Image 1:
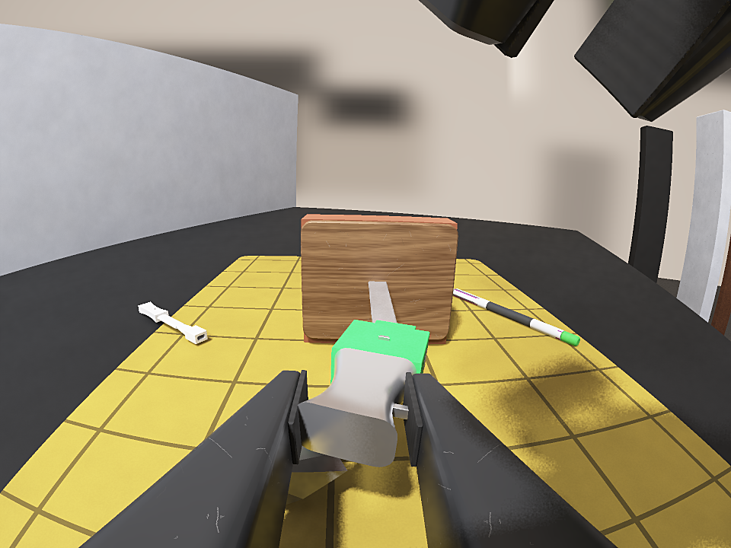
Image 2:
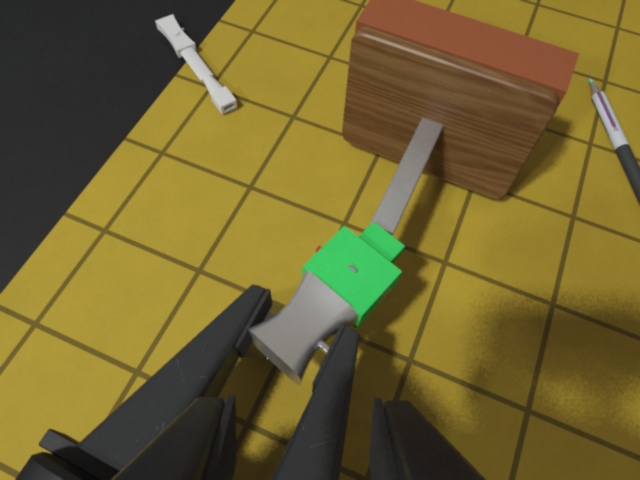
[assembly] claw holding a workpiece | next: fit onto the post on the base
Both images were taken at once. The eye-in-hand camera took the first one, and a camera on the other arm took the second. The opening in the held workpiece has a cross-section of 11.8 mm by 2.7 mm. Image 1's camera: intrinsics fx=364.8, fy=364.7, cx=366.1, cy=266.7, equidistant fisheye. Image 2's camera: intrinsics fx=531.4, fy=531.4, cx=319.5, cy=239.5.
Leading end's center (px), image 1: [395, 331]
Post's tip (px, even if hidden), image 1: [385, 329]
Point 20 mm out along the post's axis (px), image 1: [389, 351]
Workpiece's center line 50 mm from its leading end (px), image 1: [362, 397]
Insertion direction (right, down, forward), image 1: [-0.02, -0.26, 0.97]
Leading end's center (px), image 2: [387, 237]
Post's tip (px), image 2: [381, 229]
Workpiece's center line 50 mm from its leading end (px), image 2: [307, 321]
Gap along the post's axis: 3 mm
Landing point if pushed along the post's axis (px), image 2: [389, 232]
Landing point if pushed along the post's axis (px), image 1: [394, 328]
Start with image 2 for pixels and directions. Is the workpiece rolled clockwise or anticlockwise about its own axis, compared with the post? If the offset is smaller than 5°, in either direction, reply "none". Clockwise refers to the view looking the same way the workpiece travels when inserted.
none
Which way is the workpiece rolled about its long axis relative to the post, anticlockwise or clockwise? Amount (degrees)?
Clockwise, 2°
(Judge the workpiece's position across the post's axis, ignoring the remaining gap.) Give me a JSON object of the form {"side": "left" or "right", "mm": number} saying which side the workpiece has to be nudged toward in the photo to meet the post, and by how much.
{"side": "left", "mm": 4}
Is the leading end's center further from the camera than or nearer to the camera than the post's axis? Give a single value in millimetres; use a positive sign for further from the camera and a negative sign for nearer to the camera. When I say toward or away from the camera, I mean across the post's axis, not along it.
0
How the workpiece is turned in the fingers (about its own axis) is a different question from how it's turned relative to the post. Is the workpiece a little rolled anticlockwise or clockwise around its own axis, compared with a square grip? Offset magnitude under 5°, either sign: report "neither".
neither
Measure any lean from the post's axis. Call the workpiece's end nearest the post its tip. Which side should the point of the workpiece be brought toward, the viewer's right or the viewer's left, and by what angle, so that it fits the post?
The viewer's left, 17°
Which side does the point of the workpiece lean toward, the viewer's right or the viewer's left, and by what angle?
The viewer's right, 17°
